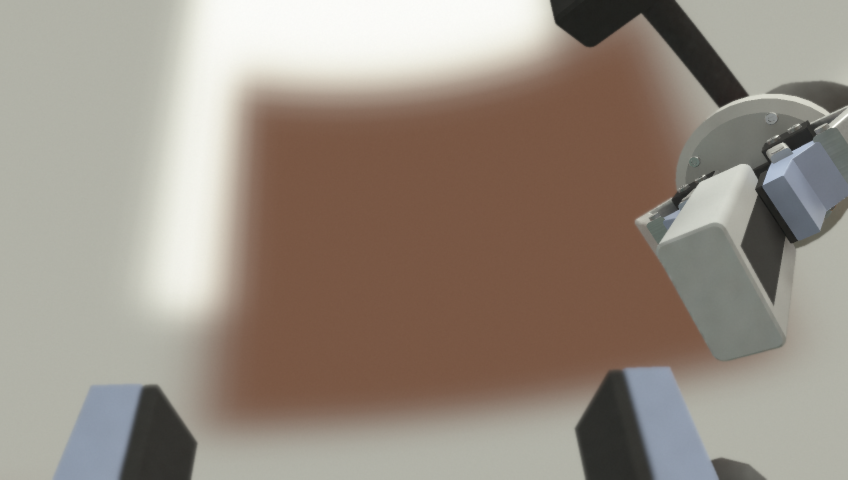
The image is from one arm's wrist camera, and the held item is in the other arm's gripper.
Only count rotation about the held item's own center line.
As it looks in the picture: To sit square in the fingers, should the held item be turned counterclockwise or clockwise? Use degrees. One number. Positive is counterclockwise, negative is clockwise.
+4

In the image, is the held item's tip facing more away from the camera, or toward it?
toward
